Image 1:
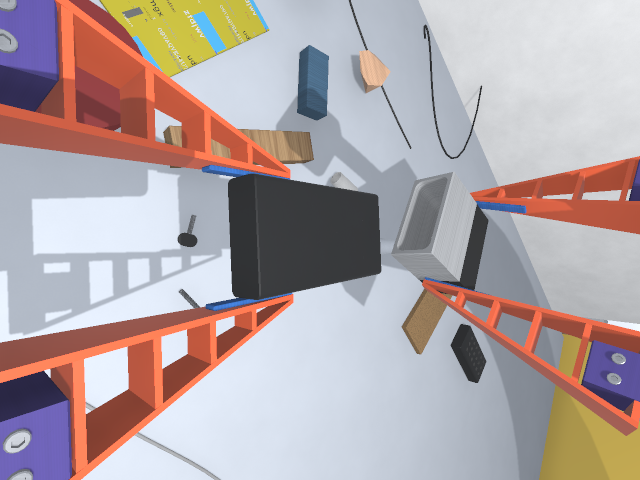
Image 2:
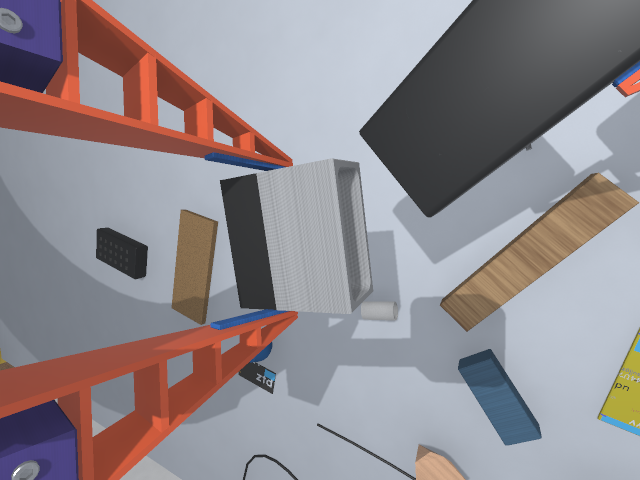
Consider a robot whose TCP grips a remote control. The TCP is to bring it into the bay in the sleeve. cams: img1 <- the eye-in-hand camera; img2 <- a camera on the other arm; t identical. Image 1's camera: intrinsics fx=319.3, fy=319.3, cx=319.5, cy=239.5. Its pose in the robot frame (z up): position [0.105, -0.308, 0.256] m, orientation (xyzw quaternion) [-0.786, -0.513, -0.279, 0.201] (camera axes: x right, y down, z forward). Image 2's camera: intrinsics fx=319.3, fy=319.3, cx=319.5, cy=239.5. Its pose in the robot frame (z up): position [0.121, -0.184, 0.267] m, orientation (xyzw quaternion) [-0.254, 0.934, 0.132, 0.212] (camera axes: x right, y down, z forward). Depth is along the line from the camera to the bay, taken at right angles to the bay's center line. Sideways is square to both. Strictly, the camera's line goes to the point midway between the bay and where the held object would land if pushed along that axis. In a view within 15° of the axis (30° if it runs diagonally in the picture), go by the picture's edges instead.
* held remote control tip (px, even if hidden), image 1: (367, 234)
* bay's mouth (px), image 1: (422, 212)
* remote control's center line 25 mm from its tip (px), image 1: (342, 235)
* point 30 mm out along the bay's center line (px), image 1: (393, 180)
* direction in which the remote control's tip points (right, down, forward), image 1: [0.64, -0.02, 0.77]
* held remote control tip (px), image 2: (399, 172)
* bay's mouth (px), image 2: (355, 233)
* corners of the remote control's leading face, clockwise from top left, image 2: (357, 132), (375, 132), (439, 211), (427, 218)
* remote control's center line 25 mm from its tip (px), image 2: (448, 126)
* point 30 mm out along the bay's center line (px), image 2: (438, 227)
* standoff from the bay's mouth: 13.4 mm
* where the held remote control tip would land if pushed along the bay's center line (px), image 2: (368, 177)
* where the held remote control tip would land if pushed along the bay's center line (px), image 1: (380, 246)
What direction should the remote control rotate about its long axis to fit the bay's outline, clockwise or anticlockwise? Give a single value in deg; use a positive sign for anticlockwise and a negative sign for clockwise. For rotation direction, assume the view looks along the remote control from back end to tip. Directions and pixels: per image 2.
-1
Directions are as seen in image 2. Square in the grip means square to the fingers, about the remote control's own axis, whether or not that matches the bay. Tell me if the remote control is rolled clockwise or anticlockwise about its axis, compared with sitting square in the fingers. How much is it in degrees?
1° anticlockwise
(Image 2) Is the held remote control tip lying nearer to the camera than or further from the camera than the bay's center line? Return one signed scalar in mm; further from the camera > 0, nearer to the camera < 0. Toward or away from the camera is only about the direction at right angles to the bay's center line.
+22.3
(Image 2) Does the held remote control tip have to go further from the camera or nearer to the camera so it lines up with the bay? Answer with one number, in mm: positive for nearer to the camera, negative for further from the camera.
+22.3
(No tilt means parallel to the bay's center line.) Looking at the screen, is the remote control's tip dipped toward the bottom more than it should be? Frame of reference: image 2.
Yes
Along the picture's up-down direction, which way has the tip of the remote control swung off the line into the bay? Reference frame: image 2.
Downward
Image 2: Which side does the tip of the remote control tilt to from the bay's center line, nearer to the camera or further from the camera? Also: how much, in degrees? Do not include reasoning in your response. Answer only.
12° further
